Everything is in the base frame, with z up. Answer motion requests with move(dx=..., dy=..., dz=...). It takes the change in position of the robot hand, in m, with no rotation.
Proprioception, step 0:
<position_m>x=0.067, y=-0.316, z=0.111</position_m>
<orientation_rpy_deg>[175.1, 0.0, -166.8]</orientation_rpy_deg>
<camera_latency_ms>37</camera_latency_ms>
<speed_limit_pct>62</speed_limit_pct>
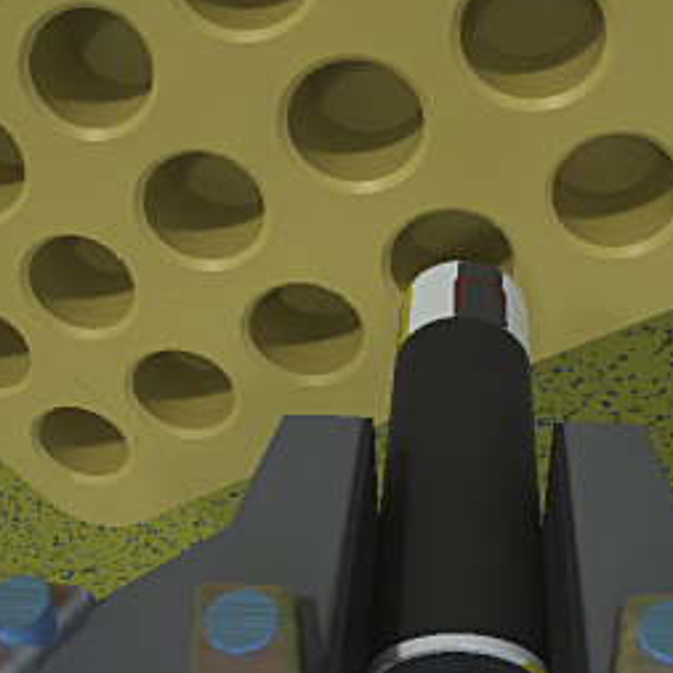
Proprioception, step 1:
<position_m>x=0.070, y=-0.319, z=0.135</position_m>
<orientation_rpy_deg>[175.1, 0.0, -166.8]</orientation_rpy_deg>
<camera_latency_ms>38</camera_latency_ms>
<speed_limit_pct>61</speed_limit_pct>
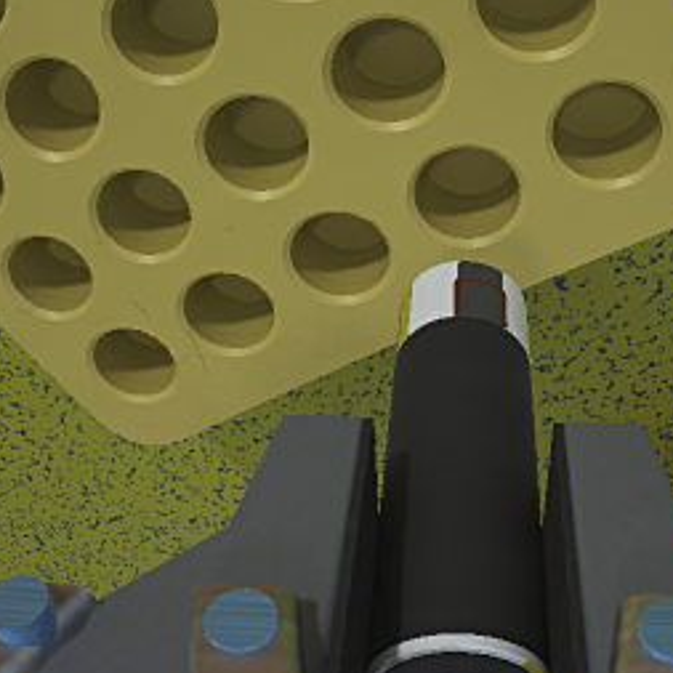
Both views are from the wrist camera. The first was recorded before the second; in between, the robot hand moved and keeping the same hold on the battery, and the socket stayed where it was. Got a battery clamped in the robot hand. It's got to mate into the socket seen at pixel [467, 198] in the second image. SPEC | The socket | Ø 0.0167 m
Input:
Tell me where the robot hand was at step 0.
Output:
x=0.067, y=-0.316, z=0.111
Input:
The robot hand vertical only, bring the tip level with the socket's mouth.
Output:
move(dx=0.000, dy=0.000, dz=-0.041)
